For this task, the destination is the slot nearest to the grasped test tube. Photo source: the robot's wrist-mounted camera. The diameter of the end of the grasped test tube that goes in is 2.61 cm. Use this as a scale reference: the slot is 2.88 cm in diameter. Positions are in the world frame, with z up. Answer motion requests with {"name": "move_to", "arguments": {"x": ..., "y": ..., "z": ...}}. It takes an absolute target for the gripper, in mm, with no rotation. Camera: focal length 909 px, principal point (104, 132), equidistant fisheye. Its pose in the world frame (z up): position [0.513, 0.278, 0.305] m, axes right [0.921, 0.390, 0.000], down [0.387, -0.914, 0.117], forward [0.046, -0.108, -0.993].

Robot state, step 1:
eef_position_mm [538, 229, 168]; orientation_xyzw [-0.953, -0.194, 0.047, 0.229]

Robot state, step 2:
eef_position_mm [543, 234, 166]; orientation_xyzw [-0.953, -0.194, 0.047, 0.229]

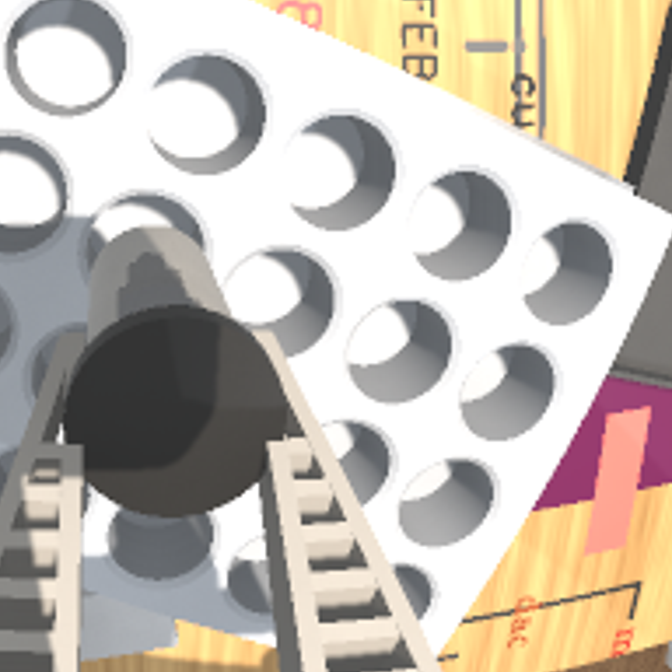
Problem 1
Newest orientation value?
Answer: [-0.953, -0.194, 0.047, 0.229]
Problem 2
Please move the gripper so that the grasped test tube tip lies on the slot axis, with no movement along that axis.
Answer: {"name": "move_to", "arguments": {"x": 543, "y": 234, "z": 166}}
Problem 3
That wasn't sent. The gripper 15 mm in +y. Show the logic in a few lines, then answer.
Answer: Now at [543, 234, 166]
Move by [0, 15, 0]
x: 543 + 0 = 543
y: 234 + 15 = 249
z: 166 + 0 = 166
Answer: {"name": "move_to", "arguments": {"x": 543, "y": 249, "z": 166}}
